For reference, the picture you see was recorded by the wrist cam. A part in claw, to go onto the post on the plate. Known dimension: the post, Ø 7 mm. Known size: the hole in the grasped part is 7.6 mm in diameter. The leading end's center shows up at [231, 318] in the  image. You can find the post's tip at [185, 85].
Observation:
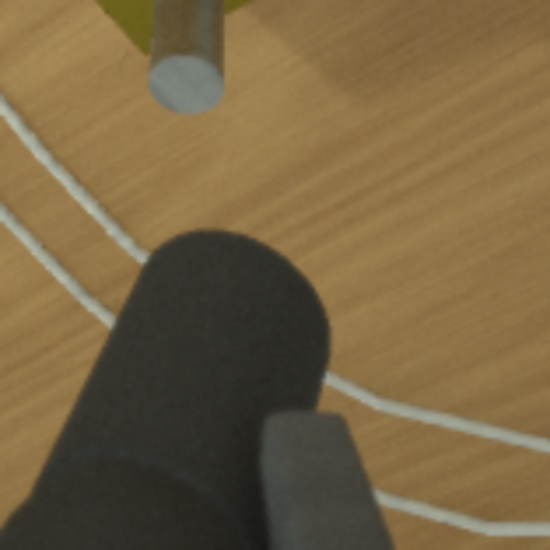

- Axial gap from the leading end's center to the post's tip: 25.5 mm
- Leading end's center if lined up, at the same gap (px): [174, 317]
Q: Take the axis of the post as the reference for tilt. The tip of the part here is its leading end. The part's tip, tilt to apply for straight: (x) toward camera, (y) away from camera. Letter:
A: x
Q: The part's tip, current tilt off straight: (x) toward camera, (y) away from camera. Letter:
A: y
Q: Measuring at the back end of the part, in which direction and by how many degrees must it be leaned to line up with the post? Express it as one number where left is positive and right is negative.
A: -13°
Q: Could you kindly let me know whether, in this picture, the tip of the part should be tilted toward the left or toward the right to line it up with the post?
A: The tip should be tilted toward the left.
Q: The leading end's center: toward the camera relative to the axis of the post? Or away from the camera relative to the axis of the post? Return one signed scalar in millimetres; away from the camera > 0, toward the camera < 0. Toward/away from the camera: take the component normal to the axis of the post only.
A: -0.5
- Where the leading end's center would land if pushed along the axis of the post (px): [232, 84]
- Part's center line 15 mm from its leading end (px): [178, 461]
